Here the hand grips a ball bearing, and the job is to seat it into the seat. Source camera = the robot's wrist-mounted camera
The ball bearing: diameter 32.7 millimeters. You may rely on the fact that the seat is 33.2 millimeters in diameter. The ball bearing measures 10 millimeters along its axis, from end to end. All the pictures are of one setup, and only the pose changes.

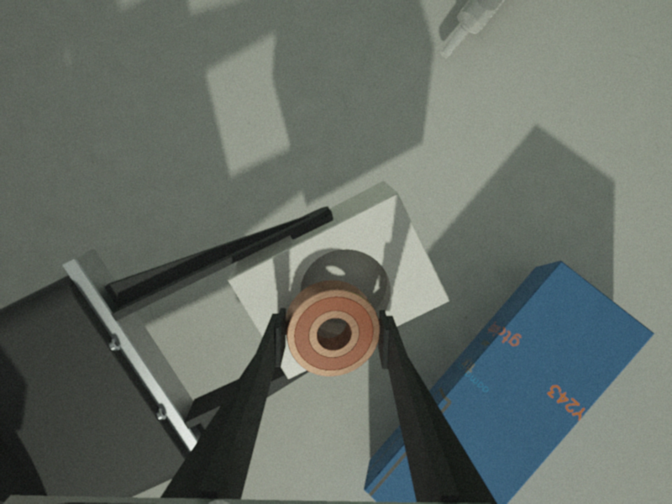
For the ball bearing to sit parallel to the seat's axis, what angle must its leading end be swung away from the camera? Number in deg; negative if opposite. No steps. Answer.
1
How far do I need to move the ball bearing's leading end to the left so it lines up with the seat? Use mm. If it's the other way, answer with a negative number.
-7
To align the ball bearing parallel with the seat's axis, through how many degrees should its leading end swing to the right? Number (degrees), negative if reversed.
7
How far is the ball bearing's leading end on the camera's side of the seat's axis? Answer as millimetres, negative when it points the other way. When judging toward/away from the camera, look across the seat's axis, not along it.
-10
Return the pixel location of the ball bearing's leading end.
[329, 322]
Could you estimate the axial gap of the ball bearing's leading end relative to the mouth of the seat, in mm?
2 mm

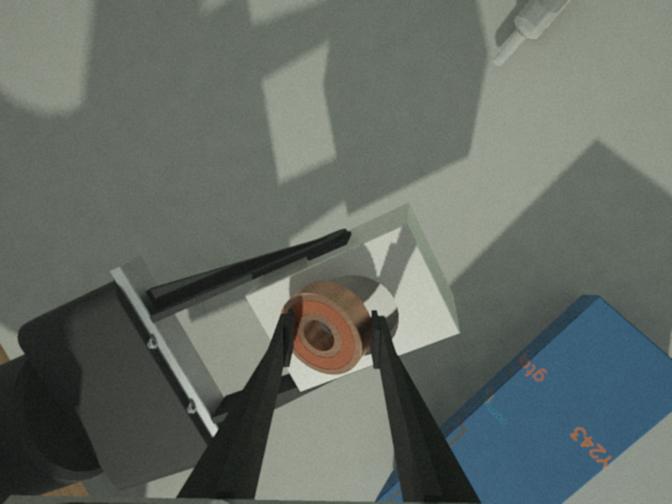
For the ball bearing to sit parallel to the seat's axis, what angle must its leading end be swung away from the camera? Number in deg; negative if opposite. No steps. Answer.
13
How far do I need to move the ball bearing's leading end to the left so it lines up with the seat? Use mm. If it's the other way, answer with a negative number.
-7
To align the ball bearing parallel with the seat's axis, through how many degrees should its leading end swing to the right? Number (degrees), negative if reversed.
-15
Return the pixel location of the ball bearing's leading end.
[332, 321]
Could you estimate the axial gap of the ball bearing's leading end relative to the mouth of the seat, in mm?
6 mm

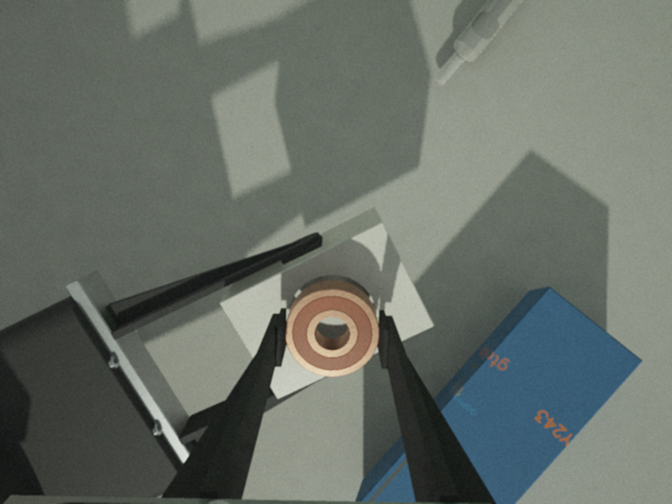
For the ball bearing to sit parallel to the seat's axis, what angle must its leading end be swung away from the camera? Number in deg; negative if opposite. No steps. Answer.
0
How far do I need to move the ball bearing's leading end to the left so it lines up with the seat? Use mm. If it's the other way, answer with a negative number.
0
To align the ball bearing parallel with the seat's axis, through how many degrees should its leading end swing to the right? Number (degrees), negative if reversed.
0
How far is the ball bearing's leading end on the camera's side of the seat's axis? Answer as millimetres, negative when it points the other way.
0
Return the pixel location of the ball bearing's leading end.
[332, 322]
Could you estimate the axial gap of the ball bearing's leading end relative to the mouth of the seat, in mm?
6 mm

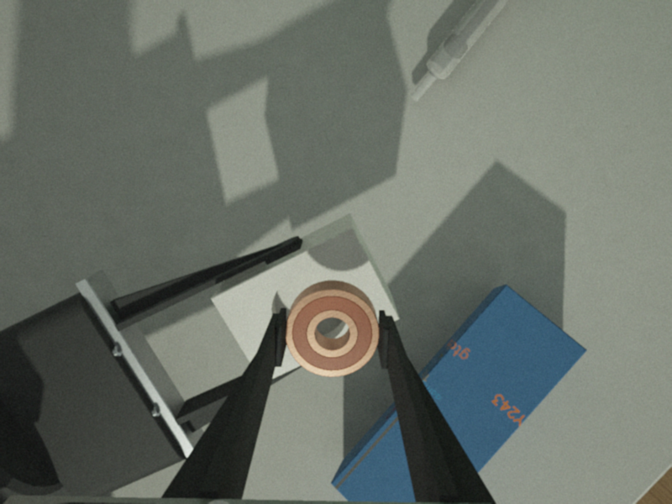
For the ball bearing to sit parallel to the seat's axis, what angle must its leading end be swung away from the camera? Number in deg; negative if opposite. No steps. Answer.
0
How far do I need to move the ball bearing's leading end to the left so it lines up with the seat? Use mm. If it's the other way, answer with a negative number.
9
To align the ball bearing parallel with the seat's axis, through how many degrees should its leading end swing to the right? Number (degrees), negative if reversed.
0
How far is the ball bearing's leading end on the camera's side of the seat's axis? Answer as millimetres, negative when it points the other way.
7
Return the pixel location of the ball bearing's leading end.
[332, 322]
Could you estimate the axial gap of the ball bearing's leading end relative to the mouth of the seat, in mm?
29 mm

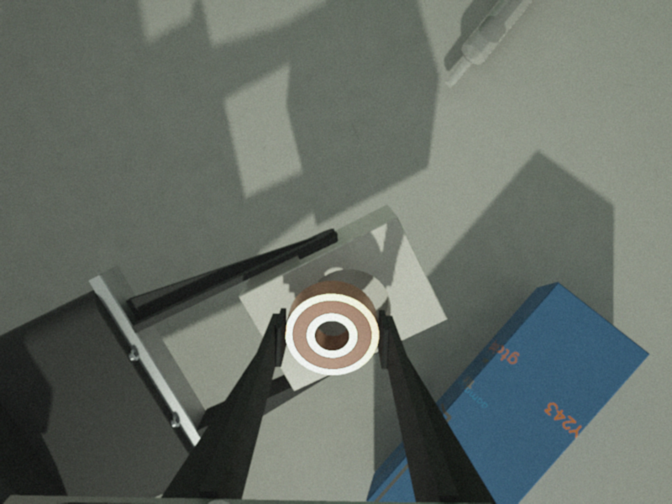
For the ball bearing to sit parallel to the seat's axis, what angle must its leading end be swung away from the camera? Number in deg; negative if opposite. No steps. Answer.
8
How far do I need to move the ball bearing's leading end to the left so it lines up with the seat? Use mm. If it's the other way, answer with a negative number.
-6
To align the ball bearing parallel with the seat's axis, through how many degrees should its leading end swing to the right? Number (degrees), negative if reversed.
-1
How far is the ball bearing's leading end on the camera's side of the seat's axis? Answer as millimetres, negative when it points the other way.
0
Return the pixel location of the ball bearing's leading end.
[332, 321]
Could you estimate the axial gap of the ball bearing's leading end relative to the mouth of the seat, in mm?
11 mm

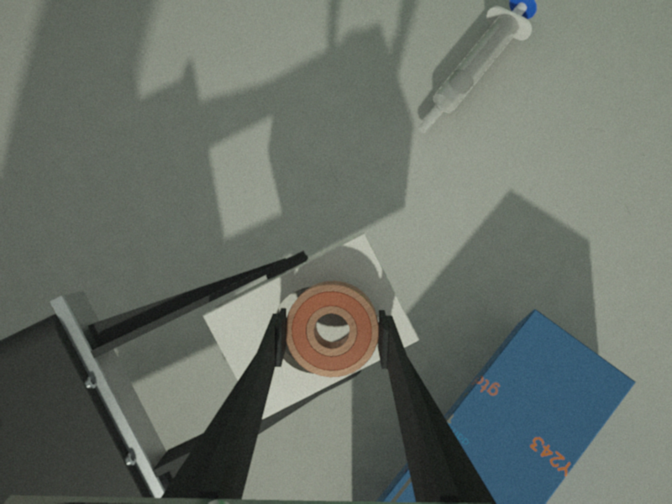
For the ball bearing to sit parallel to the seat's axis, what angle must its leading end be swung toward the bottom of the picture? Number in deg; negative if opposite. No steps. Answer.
0
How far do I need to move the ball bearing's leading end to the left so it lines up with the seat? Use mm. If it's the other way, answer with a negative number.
6
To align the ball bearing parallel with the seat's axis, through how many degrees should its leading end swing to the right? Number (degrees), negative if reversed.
-3
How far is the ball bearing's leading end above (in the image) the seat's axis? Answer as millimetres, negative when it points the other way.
3
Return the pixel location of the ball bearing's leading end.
[333, 325]
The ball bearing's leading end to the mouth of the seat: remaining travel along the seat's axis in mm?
Can't tell exactly from nearly end-on: about 0 to 16 mm. A side view would settle it.

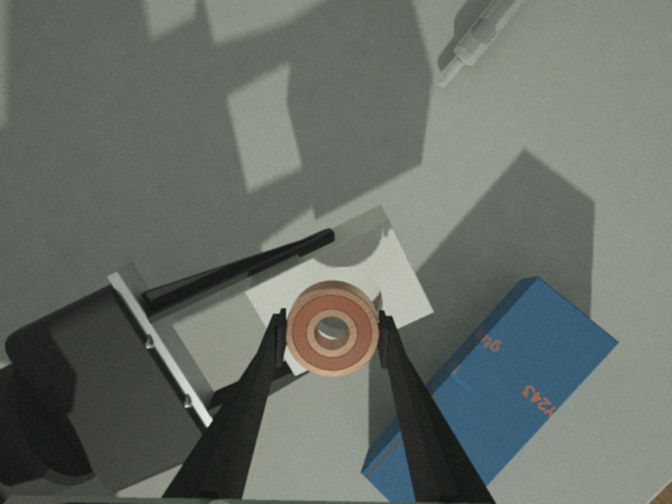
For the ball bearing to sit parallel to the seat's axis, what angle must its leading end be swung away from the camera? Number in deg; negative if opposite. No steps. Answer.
-4
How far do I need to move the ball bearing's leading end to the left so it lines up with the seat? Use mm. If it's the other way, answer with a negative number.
-4
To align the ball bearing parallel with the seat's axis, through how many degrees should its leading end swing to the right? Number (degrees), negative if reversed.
-2
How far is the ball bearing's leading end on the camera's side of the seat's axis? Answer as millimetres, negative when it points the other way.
4
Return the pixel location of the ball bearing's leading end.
[333, 323]
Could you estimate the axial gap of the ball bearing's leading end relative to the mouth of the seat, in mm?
29 mm
